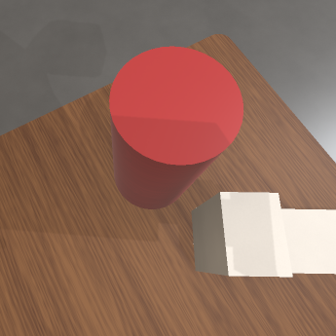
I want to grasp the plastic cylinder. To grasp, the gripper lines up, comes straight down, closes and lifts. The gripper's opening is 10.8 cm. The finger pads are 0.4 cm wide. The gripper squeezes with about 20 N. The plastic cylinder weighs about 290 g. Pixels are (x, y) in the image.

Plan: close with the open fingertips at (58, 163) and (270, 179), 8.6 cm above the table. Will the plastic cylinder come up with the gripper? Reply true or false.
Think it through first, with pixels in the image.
Way in: clear.
The fingers overlap it by 3.0 cm from their tips.
They meet a corner or a slope.
That's too steep for friction to hold.
Answer: false
